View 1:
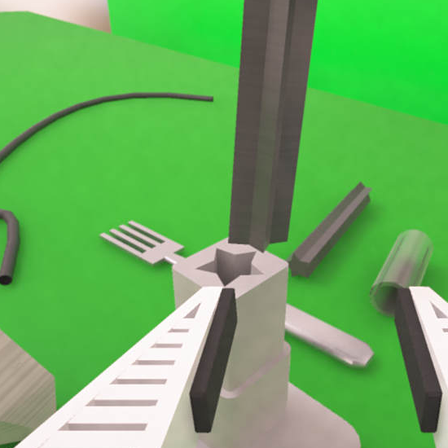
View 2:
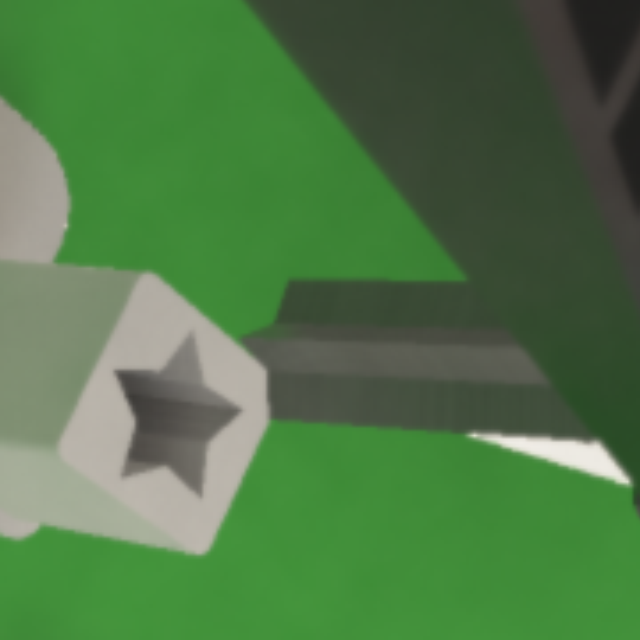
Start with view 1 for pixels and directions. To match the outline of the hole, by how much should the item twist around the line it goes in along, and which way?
Clockwise, 20°.

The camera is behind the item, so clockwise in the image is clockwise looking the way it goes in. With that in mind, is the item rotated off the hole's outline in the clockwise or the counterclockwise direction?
It's rotated off in the counterclockwise direction.

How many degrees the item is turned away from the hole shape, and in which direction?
20° counterclockwise

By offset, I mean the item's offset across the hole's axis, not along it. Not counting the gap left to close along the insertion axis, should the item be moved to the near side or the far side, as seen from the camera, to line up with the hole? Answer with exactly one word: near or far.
far

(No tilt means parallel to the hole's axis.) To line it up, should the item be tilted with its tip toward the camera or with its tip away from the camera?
Tilt it 4° with its tip away from the camera.

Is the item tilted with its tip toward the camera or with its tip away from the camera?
It's tilted 4° with its tip toward the camera.

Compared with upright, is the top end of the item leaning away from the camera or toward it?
away

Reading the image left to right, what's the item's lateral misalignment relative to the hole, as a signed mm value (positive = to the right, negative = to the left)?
+5.7 mm

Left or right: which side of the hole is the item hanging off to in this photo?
right

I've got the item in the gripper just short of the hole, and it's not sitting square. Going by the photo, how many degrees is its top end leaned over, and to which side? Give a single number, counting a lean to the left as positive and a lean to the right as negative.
-4°
